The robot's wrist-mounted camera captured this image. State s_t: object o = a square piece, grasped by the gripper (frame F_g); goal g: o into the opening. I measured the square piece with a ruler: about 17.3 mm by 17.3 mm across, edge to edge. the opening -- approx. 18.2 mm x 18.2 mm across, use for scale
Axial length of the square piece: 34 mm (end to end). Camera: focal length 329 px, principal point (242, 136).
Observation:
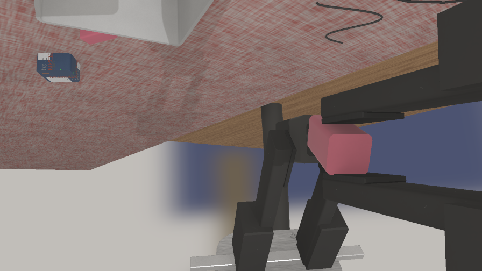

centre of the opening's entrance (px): (322, 139)
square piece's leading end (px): (325, 132)
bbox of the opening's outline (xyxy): [306, 121, 339, 156]
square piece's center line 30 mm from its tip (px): (345, 151)
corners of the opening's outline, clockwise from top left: (306, 121), (338, 121), (339, 156), (306, 156)
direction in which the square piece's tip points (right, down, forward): [-0.03, -0.28, 0.96]
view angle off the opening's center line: 24.2°
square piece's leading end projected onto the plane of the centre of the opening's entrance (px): (319, 132)
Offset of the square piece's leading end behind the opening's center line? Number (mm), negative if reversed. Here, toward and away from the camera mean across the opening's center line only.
-1.3
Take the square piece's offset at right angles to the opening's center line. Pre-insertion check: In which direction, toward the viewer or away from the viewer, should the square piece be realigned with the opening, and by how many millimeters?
Away from the viewer, 1.3 mm
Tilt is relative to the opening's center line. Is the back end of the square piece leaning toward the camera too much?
Yes
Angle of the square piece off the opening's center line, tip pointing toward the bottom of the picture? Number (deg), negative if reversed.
-17.5
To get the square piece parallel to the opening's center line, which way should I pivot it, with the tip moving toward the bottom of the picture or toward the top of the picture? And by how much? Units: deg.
down, 17.5°
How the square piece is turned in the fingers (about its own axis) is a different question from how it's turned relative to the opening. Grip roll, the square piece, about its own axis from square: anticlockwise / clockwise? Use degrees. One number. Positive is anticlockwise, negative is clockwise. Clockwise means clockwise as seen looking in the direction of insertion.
-1.4
